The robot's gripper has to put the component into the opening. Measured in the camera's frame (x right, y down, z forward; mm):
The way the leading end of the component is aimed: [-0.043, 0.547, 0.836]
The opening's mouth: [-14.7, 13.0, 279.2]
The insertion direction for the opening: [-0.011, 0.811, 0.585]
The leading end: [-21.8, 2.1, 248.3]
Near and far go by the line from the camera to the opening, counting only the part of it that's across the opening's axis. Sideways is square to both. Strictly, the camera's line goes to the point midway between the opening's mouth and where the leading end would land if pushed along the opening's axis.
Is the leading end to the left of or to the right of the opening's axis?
Left

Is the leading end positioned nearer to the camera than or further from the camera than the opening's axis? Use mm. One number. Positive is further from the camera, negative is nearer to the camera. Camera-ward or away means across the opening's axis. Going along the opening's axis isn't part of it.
-18

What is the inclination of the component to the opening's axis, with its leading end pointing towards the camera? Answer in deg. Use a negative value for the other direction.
-21

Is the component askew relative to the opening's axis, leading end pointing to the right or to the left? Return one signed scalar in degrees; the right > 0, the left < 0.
0
